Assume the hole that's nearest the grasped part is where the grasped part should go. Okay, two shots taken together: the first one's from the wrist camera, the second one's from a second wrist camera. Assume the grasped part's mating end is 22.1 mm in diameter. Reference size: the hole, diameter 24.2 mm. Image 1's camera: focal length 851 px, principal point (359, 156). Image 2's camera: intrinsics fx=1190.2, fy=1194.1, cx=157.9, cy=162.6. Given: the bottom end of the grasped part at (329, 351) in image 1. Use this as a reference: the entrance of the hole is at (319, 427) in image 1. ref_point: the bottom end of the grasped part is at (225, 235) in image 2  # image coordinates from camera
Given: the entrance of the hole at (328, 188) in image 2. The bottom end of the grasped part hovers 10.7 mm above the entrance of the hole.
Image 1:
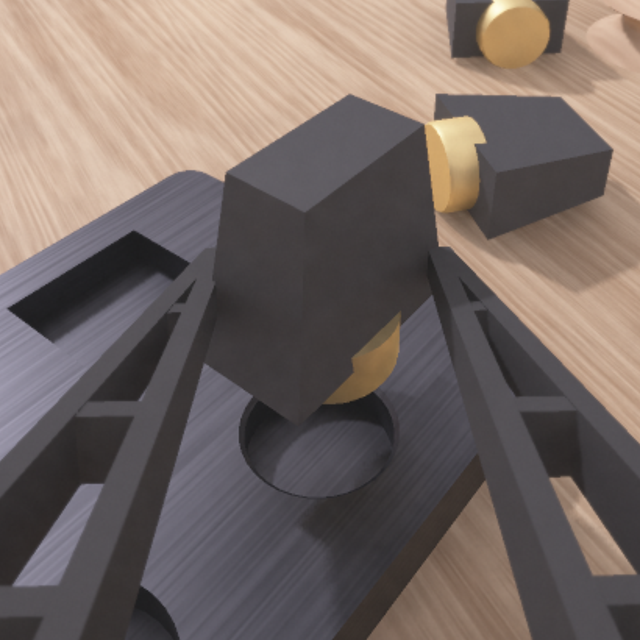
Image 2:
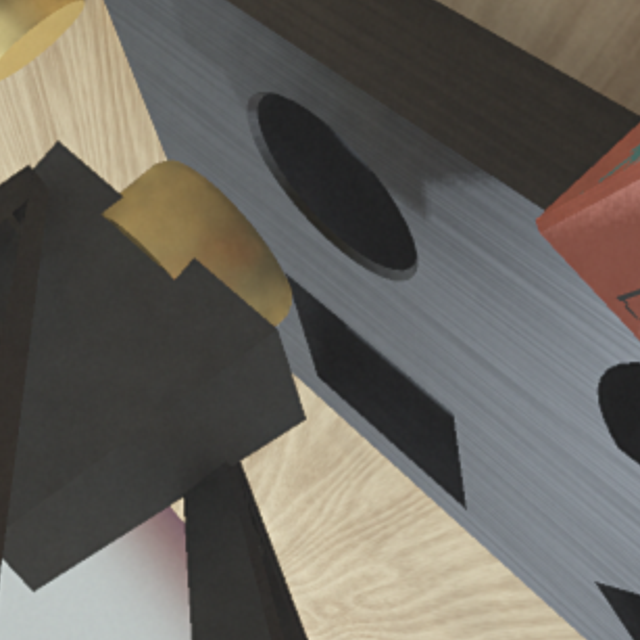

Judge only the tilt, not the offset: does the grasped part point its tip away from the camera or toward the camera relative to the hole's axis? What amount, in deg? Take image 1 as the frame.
Away, 1.0 degrees
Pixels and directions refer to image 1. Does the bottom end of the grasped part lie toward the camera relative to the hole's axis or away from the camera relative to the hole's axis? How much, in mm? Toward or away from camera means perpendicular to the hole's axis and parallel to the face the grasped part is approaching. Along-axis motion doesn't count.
Away, 6.2 mm
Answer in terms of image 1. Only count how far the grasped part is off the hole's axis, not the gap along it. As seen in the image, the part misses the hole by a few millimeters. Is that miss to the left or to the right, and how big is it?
To the right, 1.6 mm
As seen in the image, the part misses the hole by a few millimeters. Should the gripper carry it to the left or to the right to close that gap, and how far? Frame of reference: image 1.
To the left, 1.6 mm
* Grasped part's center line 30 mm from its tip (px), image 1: (329, 202)
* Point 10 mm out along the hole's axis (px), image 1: (319, 384)
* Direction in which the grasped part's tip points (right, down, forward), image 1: [-0.02, 0.83, 0.56]
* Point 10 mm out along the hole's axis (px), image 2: (260, 246)
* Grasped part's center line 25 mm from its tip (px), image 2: (50, 385)
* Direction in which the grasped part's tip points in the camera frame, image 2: [0.75, -0.61, 0.26]
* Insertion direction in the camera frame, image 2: [0.75, -0.61, 0.24]
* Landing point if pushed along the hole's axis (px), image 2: (295, 175)
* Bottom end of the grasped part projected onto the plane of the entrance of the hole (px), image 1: (329, 397)
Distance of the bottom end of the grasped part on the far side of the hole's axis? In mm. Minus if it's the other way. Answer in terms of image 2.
+5.4
